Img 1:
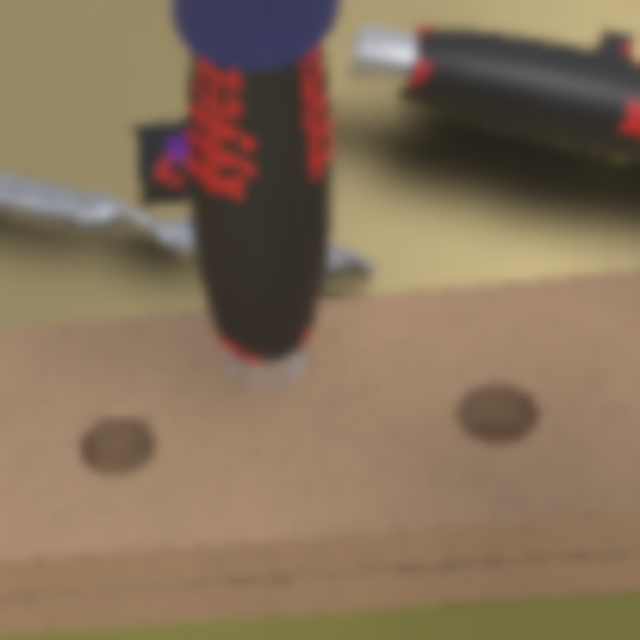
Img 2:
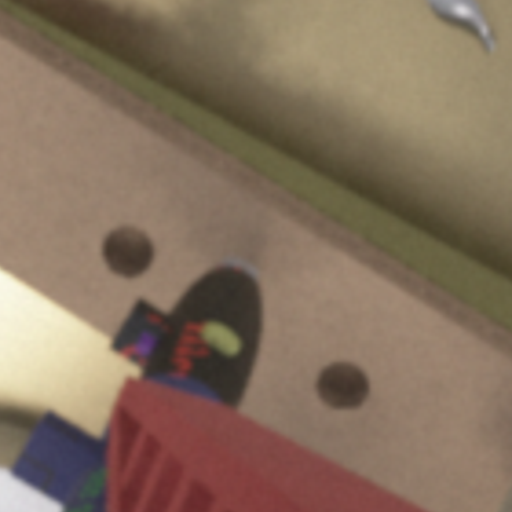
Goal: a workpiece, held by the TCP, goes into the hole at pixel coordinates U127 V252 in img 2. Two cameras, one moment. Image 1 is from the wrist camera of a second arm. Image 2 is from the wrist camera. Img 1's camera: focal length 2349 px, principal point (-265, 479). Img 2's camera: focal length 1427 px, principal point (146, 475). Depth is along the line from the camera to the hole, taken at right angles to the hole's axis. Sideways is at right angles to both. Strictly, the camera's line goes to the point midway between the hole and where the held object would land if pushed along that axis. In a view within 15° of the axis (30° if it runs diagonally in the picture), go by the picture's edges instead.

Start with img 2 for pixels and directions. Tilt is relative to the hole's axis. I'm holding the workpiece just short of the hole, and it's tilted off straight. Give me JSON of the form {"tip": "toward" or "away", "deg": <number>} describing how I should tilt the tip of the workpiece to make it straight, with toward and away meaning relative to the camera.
{"tip": "away", "deg": 3}

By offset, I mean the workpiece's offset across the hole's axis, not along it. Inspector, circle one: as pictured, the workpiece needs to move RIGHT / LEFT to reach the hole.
Left

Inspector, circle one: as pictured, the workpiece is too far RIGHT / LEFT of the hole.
Right
